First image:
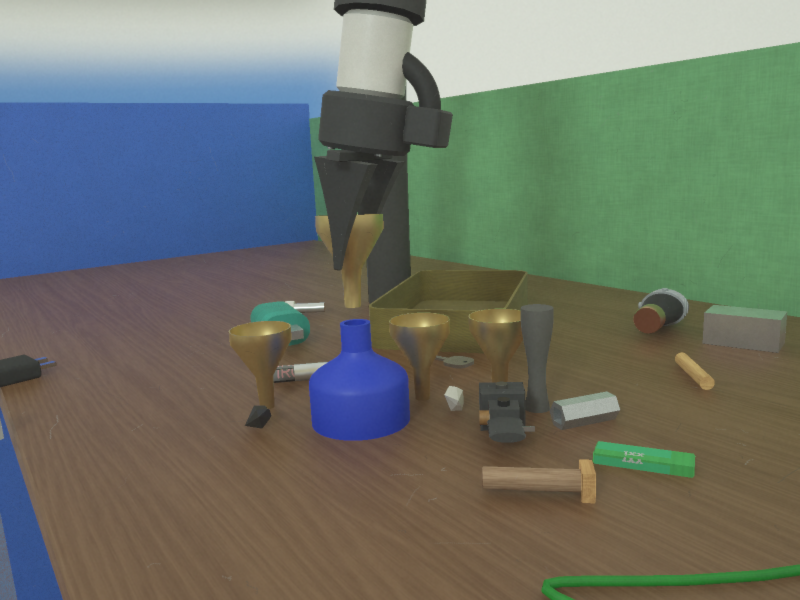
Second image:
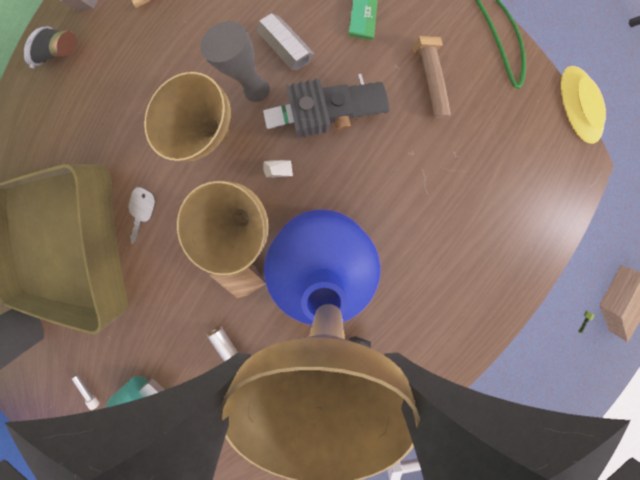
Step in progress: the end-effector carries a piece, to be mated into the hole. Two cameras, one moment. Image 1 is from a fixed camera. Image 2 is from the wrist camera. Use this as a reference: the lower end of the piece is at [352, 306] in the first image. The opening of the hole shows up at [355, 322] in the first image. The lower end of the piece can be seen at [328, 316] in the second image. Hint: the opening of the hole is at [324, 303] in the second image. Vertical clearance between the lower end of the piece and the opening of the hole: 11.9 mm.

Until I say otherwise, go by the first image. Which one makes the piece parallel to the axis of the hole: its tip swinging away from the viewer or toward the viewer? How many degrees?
away, 4°

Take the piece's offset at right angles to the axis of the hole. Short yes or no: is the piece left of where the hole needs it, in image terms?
Yes

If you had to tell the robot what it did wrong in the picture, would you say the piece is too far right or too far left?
I'd say it's too far left.

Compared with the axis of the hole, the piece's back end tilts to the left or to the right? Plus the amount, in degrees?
right, 1°

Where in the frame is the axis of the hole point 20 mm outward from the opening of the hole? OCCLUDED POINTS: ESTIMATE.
[353, 294]

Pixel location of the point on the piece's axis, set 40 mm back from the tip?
[350, 249]

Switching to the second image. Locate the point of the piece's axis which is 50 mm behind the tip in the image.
[321, 401]

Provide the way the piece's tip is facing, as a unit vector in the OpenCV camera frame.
[0.07, -0.19, 0.98]

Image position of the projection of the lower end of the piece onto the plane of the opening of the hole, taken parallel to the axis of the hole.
[327, 303]

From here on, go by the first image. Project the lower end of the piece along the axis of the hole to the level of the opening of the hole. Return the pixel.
[353, 323]
